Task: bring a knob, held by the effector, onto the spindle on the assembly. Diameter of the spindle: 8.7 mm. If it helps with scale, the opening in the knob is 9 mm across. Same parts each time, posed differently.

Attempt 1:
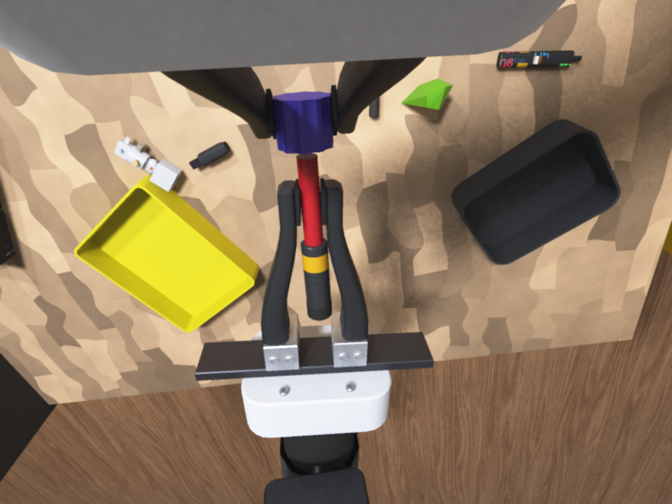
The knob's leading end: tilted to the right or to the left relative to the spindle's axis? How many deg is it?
0.0°
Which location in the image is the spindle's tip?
[306, 156]
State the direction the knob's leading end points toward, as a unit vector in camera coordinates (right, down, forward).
[0.04, 0.85, 0.52]

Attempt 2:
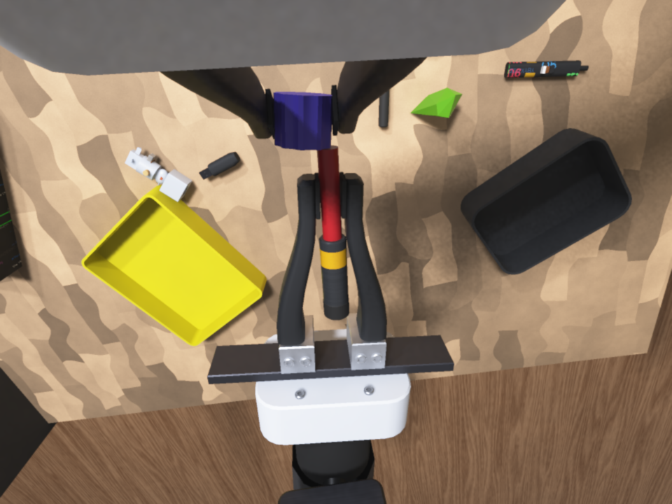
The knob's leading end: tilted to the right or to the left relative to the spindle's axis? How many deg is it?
left, 5.6°
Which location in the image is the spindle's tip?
[327, 147]
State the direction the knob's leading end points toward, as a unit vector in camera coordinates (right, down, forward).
[-0.05, 0.90, 0.44]

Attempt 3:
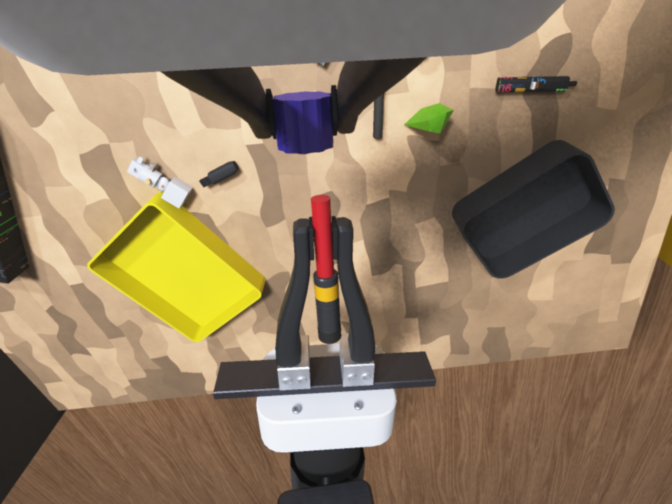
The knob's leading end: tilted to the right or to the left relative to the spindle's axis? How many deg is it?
0.0°
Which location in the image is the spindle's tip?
[320, 198]
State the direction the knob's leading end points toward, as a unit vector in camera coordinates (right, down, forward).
[0.04, 0.85, 0.52]

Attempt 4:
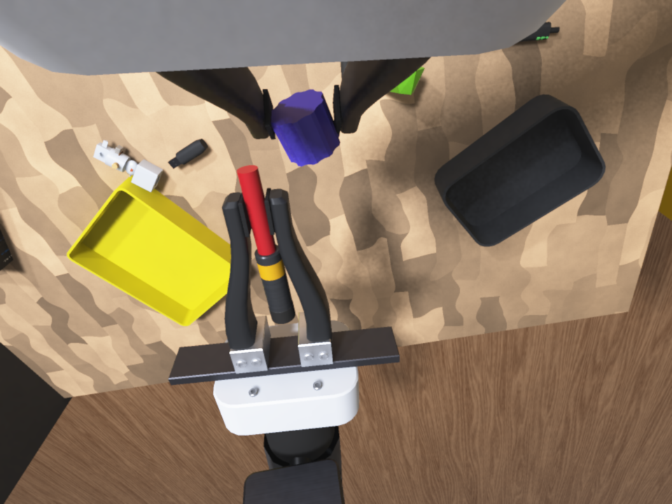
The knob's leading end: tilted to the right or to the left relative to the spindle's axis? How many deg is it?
right, 16.8°
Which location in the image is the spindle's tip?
[247, 169]
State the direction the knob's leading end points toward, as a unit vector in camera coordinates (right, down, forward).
[0.34, 0.60, 0.72]

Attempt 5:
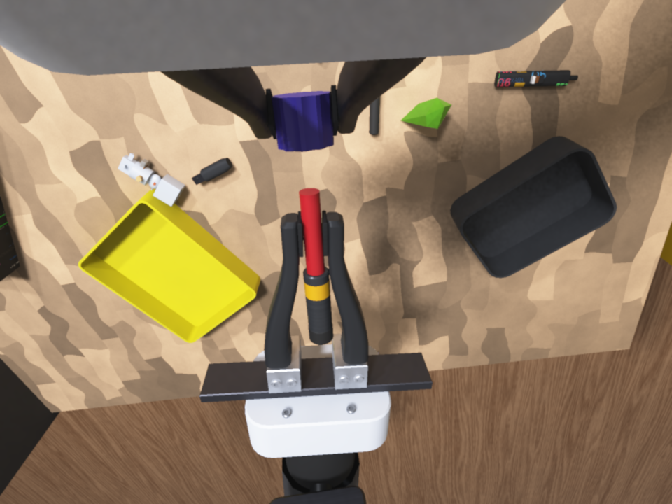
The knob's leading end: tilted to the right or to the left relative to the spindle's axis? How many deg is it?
right, 1.1°
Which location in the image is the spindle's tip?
[309, 191]
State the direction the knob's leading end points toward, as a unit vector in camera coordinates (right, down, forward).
[0.07, 0.88, 0.47]
